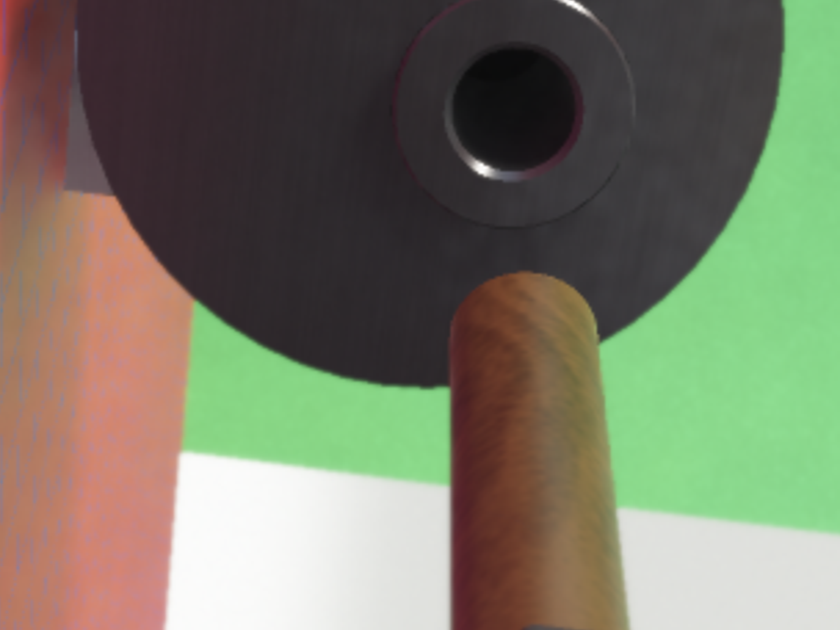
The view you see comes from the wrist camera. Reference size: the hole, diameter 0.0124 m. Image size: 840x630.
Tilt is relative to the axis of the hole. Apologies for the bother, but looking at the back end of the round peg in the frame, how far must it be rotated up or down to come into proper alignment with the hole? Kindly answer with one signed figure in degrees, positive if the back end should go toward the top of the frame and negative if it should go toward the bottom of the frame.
+10.5°
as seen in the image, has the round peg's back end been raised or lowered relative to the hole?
it's been lowered.
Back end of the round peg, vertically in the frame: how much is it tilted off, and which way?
10.5°, down
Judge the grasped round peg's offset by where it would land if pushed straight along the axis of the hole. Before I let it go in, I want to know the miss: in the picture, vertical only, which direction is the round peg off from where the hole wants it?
Down
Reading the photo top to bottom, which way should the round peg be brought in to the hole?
Toward the top
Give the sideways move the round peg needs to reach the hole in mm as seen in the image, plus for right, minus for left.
+1 mm
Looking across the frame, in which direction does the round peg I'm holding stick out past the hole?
To the left.
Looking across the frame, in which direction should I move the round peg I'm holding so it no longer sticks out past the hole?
To the right.
